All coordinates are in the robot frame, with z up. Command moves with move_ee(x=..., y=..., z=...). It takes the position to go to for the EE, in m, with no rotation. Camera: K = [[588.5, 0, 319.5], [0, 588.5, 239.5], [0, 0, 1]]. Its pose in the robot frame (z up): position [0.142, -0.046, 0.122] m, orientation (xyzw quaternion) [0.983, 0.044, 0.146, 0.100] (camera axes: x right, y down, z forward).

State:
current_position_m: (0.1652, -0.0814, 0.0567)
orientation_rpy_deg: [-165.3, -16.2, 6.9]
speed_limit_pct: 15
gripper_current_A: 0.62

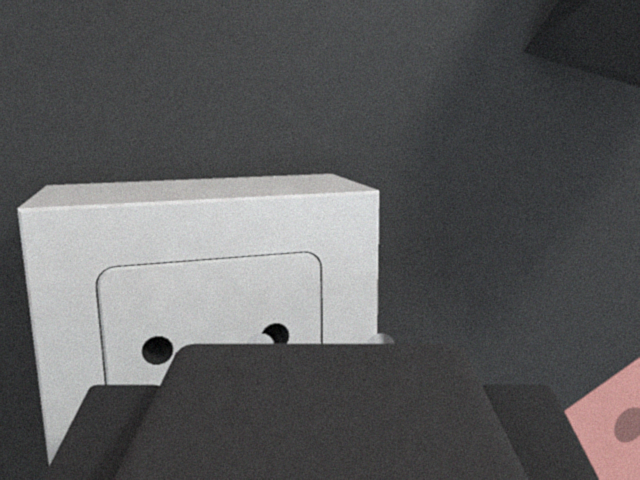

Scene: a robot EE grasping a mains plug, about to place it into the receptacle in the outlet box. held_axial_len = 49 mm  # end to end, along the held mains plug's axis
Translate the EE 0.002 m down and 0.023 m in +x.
move_ee(x=0.1882, y=-0.0814, z=0.0547)
